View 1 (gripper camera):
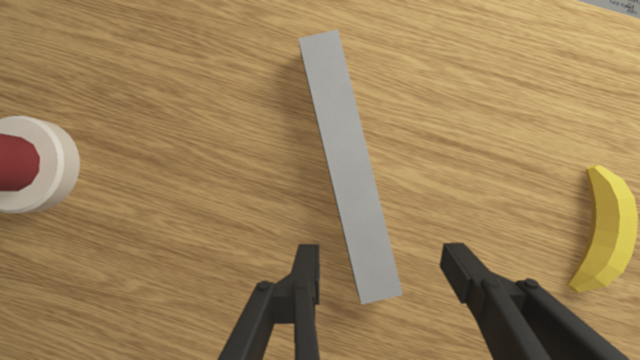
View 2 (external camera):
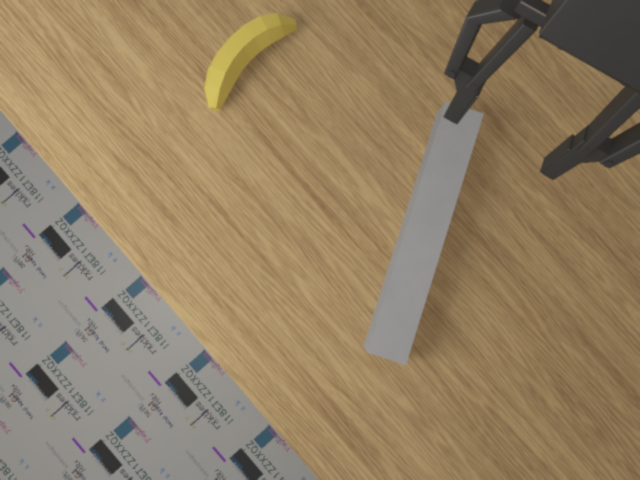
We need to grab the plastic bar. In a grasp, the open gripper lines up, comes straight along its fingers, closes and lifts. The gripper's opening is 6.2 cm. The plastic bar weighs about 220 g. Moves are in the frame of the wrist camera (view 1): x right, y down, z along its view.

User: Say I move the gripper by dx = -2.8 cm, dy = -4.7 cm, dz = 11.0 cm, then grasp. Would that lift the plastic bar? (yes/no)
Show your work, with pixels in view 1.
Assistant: Open fingertips: [288, 171] and [358, 170]
Their height above the table: 2.2 cm
Way in: a finger hits the plastic bar at [371, 182].
Answer: no
